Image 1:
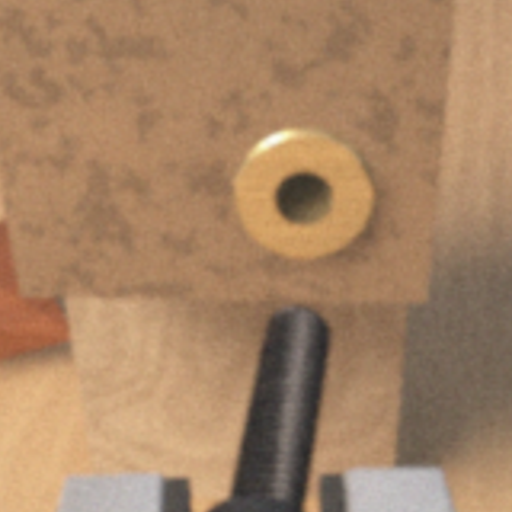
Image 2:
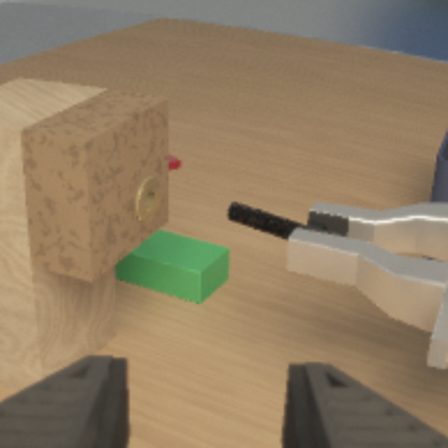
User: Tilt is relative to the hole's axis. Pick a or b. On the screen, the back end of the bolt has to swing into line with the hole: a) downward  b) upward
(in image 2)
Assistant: b
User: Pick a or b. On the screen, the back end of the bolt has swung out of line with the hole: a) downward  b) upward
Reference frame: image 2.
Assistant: a
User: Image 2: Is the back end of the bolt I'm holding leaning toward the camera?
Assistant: Yes.
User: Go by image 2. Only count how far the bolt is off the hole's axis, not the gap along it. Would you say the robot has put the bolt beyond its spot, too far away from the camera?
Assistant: No
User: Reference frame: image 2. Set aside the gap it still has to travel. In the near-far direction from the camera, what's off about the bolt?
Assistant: It's too near the camera.
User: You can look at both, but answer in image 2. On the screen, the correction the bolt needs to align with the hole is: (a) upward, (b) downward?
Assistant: (b) downward
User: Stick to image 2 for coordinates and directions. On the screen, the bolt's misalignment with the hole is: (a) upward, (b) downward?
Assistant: (a) upward
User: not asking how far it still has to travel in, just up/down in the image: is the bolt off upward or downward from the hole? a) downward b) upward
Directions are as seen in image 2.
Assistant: b
